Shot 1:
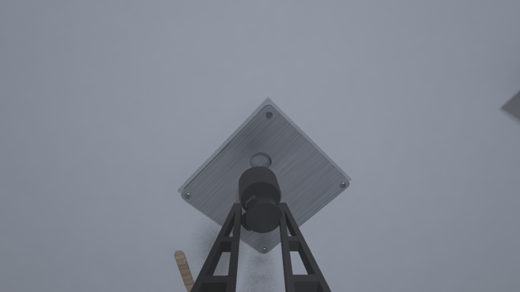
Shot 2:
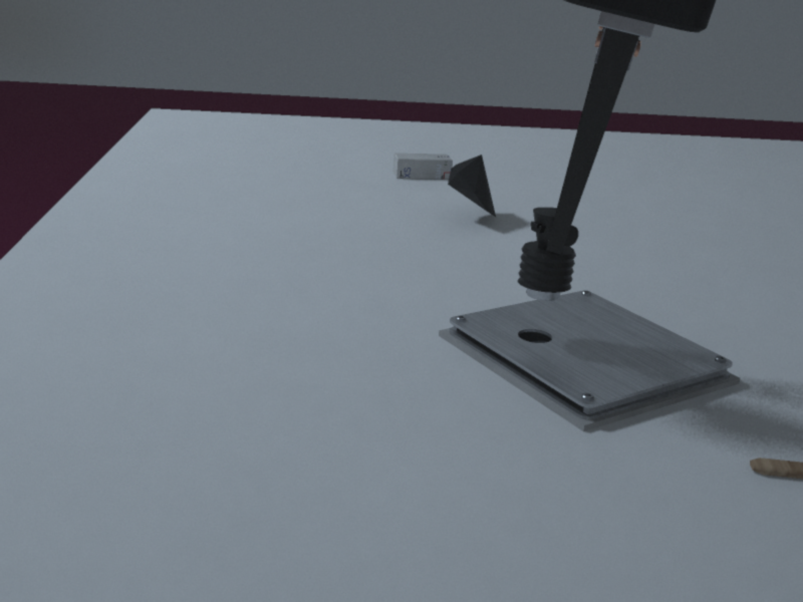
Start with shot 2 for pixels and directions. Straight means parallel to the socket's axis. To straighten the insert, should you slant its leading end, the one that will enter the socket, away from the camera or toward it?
away
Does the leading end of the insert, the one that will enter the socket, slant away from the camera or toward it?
toward
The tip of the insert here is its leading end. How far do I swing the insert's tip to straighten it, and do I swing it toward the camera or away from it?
3°, away from the camera
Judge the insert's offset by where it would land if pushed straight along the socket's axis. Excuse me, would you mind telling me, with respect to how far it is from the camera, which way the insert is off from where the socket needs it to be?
Too near the camera
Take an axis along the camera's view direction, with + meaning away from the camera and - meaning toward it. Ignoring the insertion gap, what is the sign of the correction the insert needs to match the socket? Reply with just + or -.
+
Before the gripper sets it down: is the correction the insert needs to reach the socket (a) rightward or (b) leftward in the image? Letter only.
b
